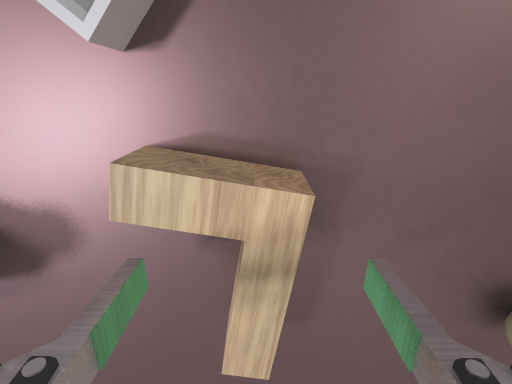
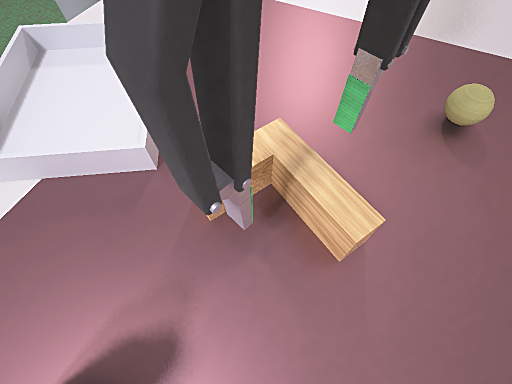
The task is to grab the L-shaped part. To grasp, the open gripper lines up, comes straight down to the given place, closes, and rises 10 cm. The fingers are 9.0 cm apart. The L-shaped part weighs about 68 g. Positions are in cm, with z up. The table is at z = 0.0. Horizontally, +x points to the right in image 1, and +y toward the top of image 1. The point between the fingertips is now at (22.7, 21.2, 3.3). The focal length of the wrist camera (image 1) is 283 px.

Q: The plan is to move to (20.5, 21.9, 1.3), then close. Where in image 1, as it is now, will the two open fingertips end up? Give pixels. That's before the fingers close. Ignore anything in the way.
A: (111, 235) and (304, 236)

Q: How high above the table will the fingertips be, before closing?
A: 1.3 cm

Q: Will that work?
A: Yes.

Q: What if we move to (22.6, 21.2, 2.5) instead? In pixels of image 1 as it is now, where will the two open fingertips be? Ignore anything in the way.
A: (149, 262) and (356, 263)

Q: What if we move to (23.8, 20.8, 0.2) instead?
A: (189, 244) and (363, 245)

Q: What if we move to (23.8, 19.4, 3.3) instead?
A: (176, 309) and (385, 310)
